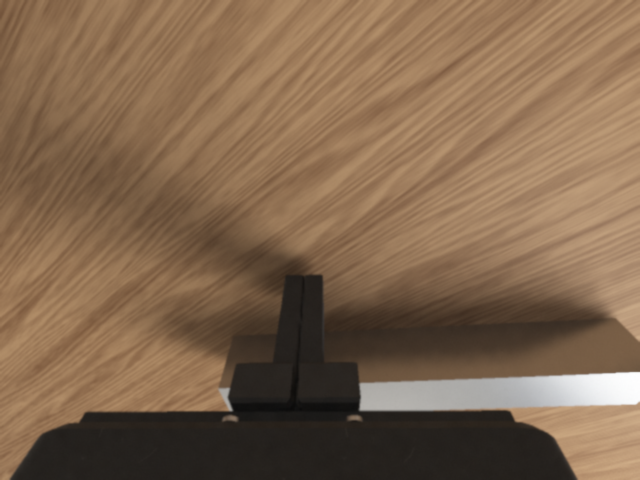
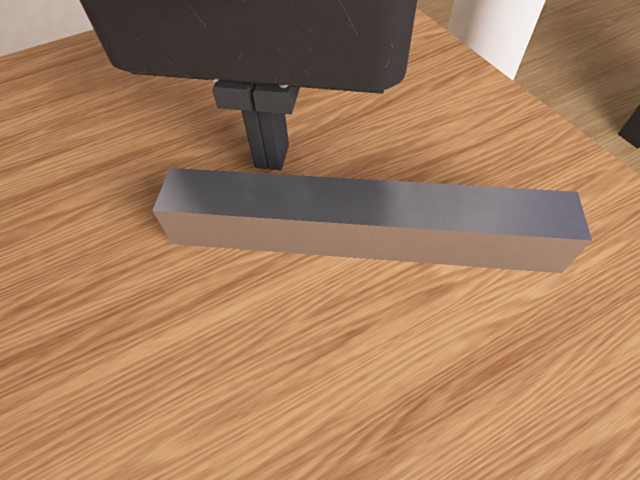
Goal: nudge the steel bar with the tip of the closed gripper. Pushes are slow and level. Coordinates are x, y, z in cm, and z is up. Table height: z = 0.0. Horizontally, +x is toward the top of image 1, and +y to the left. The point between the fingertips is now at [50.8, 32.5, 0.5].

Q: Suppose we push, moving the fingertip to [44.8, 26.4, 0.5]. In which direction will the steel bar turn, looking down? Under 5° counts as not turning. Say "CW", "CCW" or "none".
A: CCW
